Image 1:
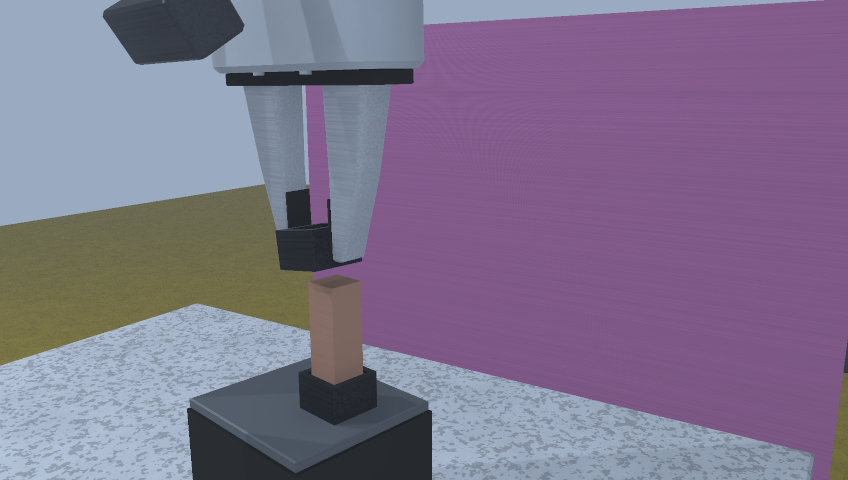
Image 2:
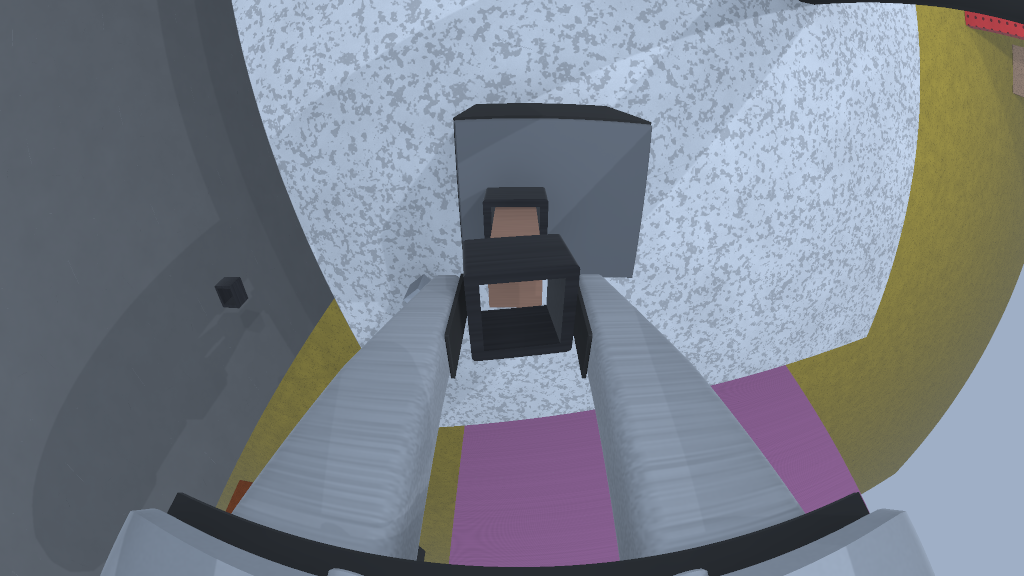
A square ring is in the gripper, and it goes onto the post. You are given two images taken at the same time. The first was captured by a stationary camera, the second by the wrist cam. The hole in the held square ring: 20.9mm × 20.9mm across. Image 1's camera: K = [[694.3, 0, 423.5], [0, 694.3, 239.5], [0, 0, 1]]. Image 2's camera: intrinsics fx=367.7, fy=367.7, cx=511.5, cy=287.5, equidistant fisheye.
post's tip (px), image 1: (334, 281)
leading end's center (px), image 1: (321, 265)
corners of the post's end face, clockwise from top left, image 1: (307, 281), (337, 274), (361, 281), (331, 288)
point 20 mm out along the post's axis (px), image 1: (333, 240)
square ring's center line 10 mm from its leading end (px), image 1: (318, 244)
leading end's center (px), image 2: (513, 279)
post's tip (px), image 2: (515, 285)
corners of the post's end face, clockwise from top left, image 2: (486, 261), (543, 261), (541, 307), (489, 307)
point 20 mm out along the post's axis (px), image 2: (514, 322)
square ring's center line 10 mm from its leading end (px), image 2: (518, 298)
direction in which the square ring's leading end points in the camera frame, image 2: [-0.13, -0.53, 0.83]
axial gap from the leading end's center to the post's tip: 9.3 mm
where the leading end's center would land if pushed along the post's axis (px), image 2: (513, 264)
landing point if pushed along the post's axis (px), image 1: (322, 284)
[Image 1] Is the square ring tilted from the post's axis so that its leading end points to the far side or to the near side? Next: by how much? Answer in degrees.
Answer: 7° to the near side
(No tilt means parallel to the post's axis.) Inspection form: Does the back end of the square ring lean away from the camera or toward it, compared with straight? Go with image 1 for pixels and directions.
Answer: The back end leans 7° away from the camera.
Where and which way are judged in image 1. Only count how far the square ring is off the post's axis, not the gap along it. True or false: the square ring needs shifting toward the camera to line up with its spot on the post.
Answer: False
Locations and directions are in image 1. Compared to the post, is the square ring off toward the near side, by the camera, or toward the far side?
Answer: Toward the near side, 5.3 mm.
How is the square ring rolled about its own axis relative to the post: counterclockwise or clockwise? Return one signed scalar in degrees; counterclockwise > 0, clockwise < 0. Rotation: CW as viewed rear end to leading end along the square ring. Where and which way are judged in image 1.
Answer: 0
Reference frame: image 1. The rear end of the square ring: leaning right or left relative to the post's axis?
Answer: left
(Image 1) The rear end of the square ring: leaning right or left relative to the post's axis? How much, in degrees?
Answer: 5° left
